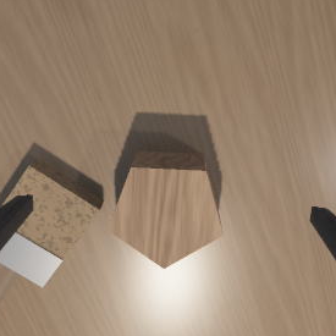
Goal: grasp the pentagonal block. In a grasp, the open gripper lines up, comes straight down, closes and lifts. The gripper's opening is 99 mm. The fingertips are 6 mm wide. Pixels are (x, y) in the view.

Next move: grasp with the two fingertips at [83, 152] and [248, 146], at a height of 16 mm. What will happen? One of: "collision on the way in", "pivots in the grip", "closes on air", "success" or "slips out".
closes on air
